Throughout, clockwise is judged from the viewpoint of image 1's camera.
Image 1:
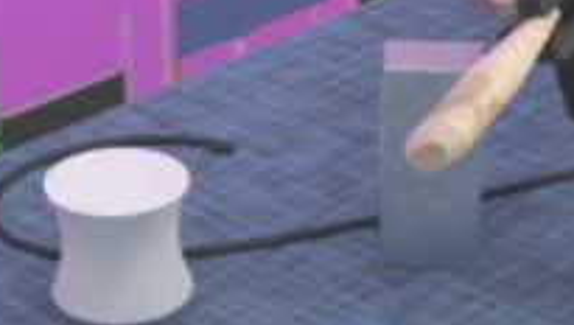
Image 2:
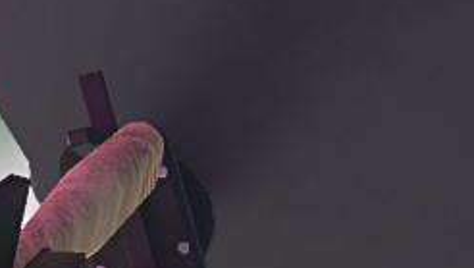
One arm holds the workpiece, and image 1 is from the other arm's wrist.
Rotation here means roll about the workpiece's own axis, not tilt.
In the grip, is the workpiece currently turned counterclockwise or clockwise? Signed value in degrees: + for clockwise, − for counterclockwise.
-15
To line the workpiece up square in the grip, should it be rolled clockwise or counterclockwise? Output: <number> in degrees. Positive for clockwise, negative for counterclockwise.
15
